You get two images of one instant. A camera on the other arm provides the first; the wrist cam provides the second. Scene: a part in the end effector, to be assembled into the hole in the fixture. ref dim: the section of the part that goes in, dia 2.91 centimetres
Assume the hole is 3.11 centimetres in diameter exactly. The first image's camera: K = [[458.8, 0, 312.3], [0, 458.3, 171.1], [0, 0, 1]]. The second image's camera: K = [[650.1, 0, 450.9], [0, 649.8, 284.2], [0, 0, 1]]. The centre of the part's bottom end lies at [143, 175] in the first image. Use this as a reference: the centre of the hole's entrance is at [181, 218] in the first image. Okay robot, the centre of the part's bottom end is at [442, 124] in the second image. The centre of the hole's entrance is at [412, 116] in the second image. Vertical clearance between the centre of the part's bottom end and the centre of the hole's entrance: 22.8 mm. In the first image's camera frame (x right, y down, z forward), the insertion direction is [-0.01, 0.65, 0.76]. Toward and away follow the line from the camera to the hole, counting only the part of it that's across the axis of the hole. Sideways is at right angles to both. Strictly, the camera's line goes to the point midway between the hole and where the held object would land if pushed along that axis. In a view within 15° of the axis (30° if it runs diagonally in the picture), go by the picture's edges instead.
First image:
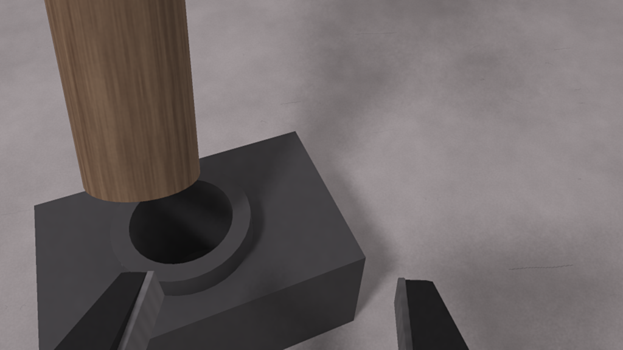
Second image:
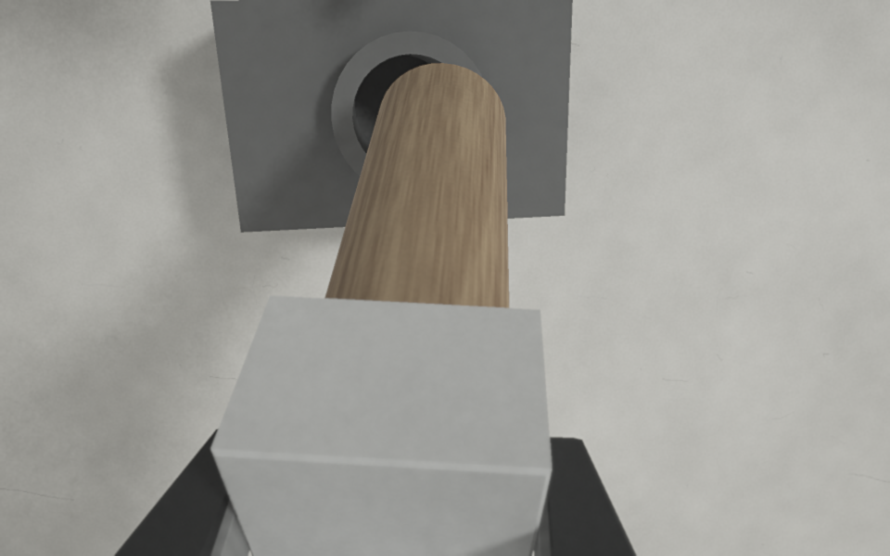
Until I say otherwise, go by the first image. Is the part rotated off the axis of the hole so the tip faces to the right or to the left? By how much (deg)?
Left, 12 deg
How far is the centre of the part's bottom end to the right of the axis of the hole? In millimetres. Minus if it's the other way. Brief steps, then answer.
Tip at [143, 175], hole at [181, 218]
Gap along the axis ≈ 22.8 mm
Pushed straight in, it lands at [164, 224]
Its miss has a component of 18.0 px to the left
Scale that way ≈ 3.47 px/mm
Offset = 18.0 / 3.47 = 5.2 mm
Final answer: -5.2
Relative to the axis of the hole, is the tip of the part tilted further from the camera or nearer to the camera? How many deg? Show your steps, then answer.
If it were straight, the part would be seen about 44° from end-on
It's seen about 66° from end-on
Its tail end leans 66 - 44 = 22° further from the camera, so its tip points nearer to the camera
Final answer: Nearer, 22 deg
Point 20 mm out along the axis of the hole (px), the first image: [166, 176]
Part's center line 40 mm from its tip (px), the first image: [120, 17]
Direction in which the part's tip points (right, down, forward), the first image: [-0.02, 0.91, 0.42]
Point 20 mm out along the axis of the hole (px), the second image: [418, 124]
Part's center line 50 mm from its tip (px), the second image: [423, 264]
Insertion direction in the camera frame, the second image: [-0.13, -0.33, 0.94]
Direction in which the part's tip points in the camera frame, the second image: [0.05, -0.66, 0.75]
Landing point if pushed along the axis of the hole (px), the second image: [432, 116]
